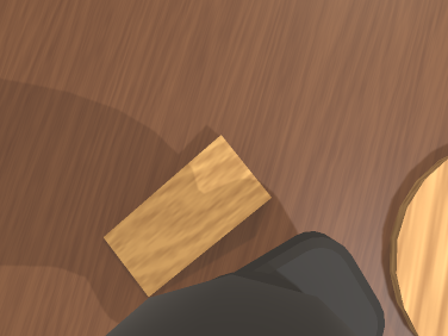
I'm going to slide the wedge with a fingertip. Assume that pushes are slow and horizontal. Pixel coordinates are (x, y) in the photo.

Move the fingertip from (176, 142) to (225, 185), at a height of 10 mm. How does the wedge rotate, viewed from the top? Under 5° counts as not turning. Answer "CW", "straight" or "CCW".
CW
